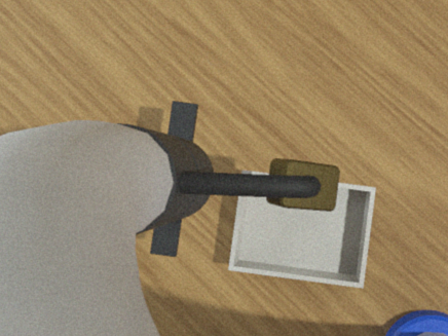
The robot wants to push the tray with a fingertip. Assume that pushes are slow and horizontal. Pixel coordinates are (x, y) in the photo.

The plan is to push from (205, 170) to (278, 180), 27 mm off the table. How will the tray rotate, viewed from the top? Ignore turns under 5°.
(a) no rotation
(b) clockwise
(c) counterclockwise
b
